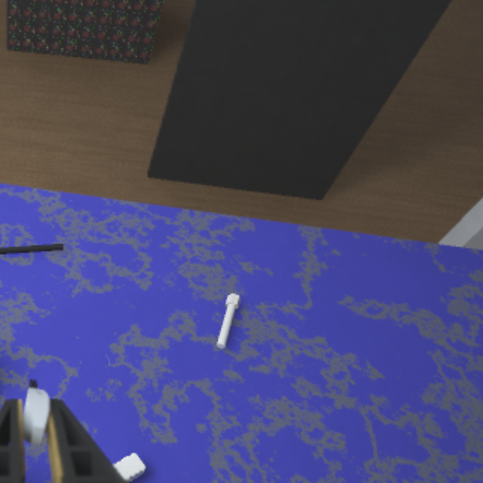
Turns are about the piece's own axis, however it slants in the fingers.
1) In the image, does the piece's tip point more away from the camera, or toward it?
away
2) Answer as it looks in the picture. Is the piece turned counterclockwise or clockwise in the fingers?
clockwise
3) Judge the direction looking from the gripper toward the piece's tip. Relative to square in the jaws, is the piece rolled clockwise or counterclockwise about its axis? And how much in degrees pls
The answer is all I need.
10° clockwise
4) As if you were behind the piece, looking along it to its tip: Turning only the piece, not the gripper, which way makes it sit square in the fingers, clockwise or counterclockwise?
counterclockwise
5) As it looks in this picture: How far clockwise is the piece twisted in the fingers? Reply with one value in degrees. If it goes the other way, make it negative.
10
